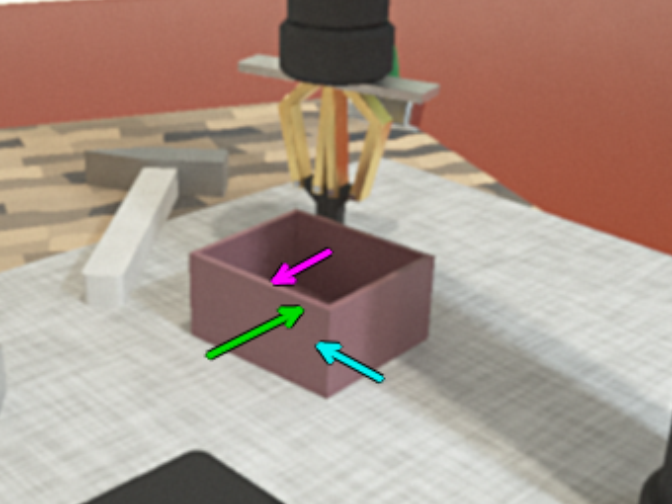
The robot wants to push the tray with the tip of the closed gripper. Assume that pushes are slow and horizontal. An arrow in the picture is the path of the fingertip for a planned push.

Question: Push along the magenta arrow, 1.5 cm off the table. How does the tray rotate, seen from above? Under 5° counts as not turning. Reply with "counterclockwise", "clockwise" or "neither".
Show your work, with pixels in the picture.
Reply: The push goes from [328, 252] to [275, 281].
In the picture, it goes mostly left.
The center of mass is at [310, 305]. Projected to the push's height, it's at [309, 313].
The push's line passes above the center of mass.
Pushing left, above the center of mass, turns it counterclockwise.
Answer: counterclockwise
